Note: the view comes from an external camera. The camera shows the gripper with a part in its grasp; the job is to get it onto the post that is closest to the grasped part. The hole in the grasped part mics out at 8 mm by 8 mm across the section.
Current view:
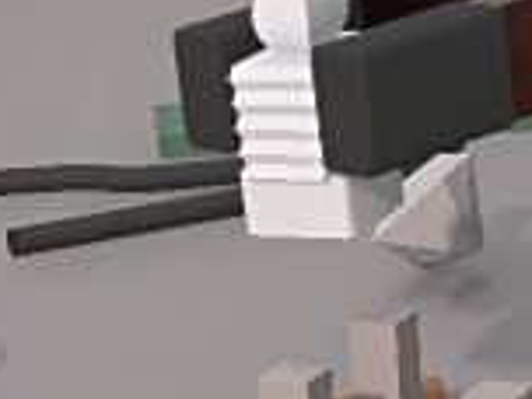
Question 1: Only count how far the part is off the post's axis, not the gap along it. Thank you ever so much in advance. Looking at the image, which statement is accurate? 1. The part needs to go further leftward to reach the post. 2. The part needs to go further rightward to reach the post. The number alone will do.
2
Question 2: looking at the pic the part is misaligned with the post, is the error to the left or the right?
to the left
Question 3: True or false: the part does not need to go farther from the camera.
False
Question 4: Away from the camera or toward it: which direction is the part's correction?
Away from the camera.
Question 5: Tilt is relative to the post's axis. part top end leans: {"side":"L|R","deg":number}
{"side":"L","deg":3}
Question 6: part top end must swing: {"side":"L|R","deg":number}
{"side":"R","deg":3}
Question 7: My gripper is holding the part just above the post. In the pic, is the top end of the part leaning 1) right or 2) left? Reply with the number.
2
